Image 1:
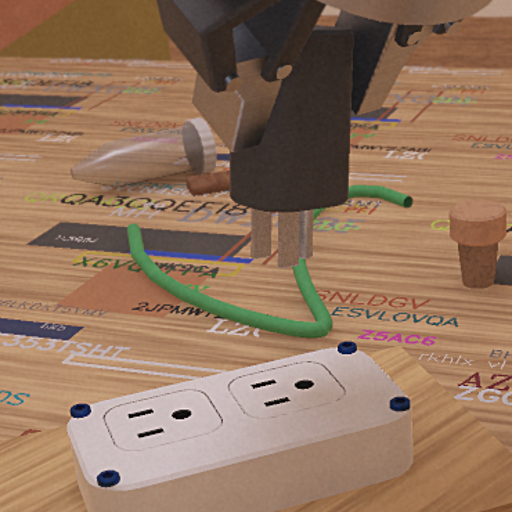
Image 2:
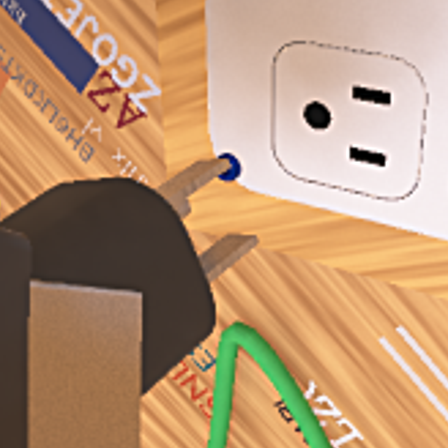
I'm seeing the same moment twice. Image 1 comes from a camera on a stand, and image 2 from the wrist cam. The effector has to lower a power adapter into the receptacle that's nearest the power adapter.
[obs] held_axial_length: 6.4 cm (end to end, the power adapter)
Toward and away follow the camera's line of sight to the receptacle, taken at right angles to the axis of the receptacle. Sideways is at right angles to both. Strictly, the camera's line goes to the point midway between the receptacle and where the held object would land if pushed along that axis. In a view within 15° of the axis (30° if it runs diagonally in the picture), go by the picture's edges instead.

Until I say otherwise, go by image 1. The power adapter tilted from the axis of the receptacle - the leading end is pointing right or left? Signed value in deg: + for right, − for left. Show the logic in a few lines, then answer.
Leading end at (288, 259)
50 mm back along its center line: (291, 81)
If it were straight, that would be at (272, 86)
The difference has a component of 19.4 px right
At about 3.69 px/mm, that's 19.4 / 3.69 = 5.3 mm
Its tail end leans asin(5.3 / 50) = 6° that way, so its leading end points left
=> -6
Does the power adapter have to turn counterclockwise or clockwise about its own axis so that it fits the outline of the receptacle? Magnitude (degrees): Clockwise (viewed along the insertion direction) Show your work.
Across its leading end, its midline runs from (265, 263) to (310, 256)
Matched to the receptacle, that would run from (261, 261) to (315, 258)
So it's rolled about 19° counterclockwise
=> clockwise, 19 degrees
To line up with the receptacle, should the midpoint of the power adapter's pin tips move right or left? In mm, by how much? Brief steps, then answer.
Leading end at (288, 259), receptacle at (286, 388)
Gap along the axis ≈ 41.8 mm
Pushed straight in, it lands at (300, 386)
Its miss has a component of 14.2 px right
Scale that way ≈ 3.28 px/mm
Offset = 14.2 / 3.28 = 4.3 mm
=> left, 4.3 mm
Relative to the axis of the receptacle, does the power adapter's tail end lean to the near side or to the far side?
far side
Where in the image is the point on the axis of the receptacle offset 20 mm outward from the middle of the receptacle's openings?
(280, 330)
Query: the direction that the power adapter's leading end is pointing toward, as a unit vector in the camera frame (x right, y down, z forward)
[-0.03, 0.94, 0.35]
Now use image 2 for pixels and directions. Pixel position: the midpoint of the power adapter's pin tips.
(206, 201)
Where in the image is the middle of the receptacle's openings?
(344, 121)
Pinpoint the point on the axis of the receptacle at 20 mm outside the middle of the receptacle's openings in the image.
(296, 158)
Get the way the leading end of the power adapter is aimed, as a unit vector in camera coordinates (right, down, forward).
[0.55, -0.59, 0.59]
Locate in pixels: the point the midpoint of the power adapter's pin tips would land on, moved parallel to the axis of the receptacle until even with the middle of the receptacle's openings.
(324, 114)
